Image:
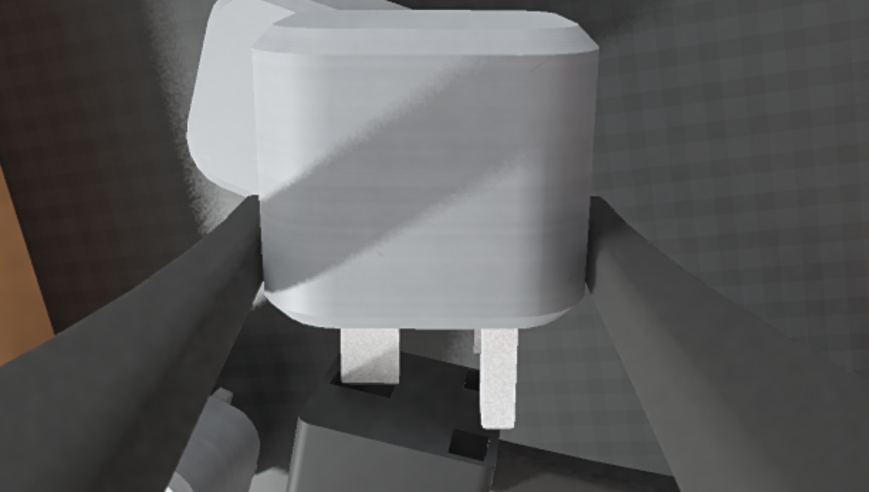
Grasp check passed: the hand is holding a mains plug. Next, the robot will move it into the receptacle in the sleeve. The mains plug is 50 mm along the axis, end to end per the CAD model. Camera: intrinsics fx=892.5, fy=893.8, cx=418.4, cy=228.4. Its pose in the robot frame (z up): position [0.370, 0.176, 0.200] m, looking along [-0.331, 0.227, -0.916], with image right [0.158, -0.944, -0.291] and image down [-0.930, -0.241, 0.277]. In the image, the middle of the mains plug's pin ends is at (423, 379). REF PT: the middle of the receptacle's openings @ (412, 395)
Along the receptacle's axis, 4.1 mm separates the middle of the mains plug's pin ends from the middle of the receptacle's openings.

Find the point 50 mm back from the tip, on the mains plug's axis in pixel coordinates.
(425, 19)
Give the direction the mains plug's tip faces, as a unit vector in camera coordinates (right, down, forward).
[0.00, 0.96, 0.29]
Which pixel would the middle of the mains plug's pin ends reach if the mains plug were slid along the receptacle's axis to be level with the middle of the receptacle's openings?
(418, 405)
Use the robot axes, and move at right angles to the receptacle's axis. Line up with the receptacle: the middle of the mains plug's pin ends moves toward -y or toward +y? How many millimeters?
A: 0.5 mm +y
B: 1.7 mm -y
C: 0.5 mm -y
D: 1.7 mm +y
D
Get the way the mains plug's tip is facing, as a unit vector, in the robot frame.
[-0.99, -0.16, 0.00]
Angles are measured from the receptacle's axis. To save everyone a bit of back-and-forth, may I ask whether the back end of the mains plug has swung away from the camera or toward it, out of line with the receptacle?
Toward
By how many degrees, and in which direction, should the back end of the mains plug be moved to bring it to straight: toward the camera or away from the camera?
4°, away from the camera
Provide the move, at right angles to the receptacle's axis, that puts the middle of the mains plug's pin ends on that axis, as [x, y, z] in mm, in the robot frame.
[-0.3, 1.7, -2.6]
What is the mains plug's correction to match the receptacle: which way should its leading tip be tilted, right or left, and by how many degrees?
Left, 10 degrees
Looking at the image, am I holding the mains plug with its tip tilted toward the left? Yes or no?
No
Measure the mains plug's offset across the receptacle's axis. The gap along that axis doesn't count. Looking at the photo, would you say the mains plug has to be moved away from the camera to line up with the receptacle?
Yes
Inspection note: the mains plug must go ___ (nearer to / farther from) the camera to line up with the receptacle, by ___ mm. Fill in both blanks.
Farther from, 2.9 mm
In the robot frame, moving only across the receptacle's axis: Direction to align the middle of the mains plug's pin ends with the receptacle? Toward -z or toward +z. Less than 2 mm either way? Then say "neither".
-z
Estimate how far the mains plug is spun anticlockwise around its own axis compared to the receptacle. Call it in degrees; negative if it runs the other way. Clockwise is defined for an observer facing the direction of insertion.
8
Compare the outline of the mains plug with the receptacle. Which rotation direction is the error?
Counterclockwise
